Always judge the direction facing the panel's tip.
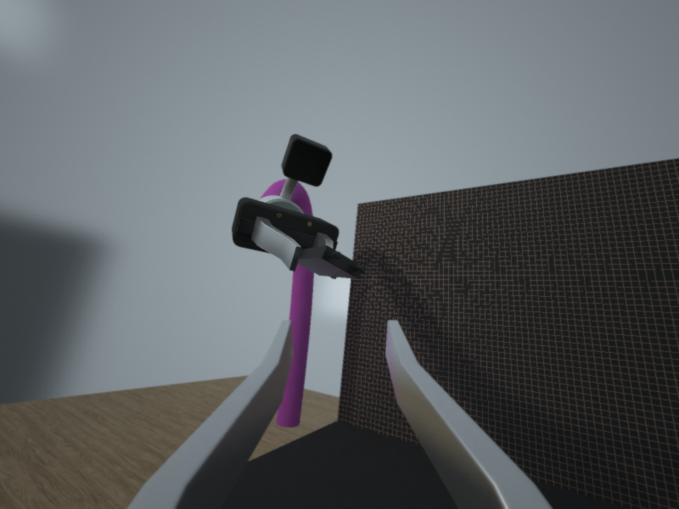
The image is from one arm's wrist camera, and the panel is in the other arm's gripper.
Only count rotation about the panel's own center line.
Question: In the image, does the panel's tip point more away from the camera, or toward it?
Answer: toward
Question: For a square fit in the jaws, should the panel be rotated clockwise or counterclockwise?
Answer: counterclockwise
